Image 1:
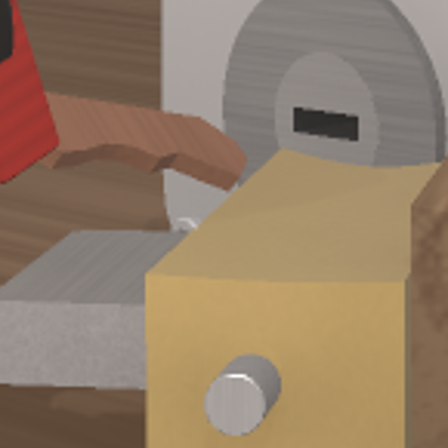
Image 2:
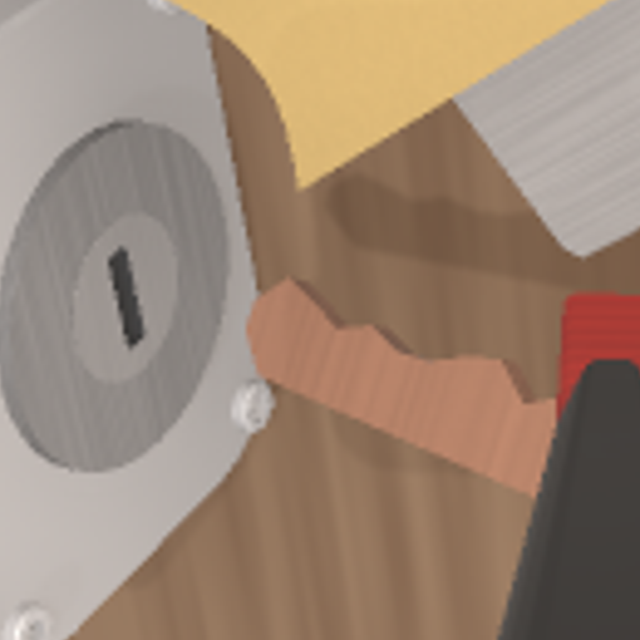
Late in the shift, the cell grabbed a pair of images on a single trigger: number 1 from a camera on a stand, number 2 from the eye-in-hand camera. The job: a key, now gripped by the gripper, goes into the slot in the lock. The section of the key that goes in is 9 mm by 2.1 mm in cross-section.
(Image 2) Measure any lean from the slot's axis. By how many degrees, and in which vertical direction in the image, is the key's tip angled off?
9° up

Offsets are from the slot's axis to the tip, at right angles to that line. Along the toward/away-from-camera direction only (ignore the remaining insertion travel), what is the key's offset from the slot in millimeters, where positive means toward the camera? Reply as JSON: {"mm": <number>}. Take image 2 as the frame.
{"mm": -2}

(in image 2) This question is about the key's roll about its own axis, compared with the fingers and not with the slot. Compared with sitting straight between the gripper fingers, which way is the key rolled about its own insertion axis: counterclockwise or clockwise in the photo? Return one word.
clockwise

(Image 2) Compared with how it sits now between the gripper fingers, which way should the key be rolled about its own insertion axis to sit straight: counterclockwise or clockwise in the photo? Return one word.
counterclockwise

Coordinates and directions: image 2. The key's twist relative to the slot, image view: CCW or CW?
CW

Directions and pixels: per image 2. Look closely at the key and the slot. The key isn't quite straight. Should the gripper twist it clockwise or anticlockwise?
anticlockwise

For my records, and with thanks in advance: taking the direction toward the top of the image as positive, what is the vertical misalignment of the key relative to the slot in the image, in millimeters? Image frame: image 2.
+1 mm

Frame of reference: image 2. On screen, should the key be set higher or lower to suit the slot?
lower

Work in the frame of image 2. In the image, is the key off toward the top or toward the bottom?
Top

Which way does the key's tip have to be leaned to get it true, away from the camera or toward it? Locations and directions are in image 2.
Toward
